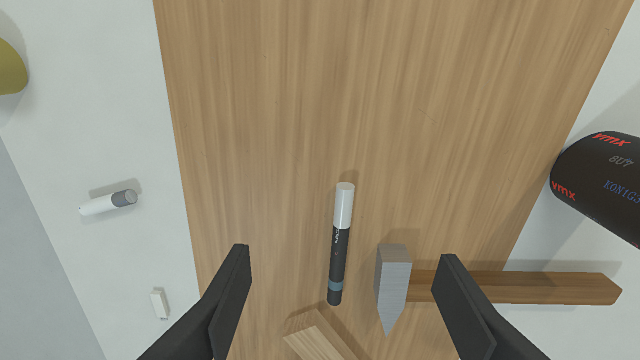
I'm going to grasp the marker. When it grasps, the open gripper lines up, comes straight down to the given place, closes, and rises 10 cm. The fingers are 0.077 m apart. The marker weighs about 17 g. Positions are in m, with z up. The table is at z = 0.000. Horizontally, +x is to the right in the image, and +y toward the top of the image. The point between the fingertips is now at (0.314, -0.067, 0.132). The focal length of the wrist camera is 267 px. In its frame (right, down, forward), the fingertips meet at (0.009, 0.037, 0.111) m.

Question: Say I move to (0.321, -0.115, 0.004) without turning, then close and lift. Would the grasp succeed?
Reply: Yes

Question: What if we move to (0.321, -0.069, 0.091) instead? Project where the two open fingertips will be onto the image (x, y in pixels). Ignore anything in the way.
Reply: (281, 213) and (419, 220)

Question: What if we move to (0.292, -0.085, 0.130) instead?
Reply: (207, 289) and (376, 297)

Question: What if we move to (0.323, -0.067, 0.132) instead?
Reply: (271, 263) and (456, 272)

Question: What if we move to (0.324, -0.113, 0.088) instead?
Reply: (291, 270) and (412, 276)

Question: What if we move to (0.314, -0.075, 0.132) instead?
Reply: (252, 277) and (431, 286)

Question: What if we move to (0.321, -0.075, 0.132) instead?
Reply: (268, 277) and (448, 286)

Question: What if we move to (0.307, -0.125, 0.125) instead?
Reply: (251, 337) and (395, 344)
